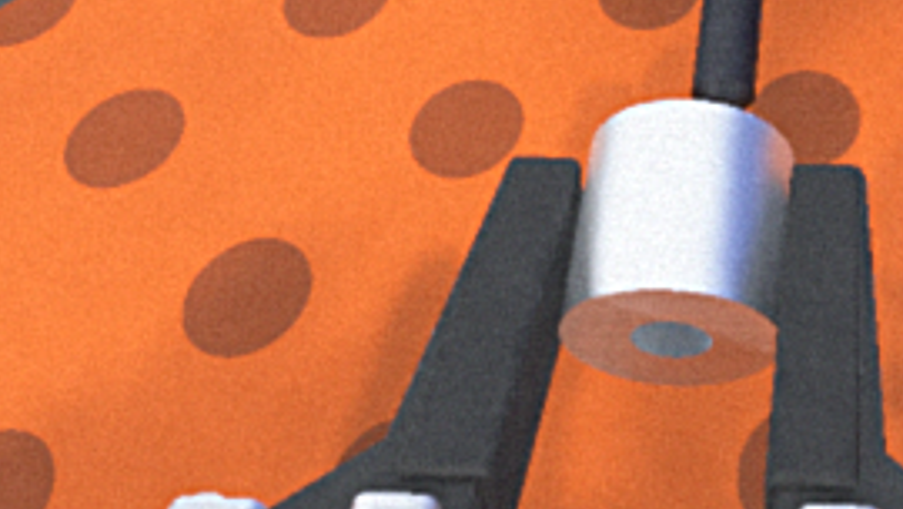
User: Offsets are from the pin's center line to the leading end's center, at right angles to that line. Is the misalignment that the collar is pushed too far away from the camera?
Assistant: No
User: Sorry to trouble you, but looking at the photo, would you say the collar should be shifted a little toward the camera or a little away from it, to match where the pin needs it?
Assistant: away
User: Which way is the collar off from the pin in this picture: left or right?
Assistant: left
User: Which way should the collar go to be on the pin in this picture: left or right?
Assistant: right
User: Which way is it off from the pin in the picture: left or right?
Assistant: Left
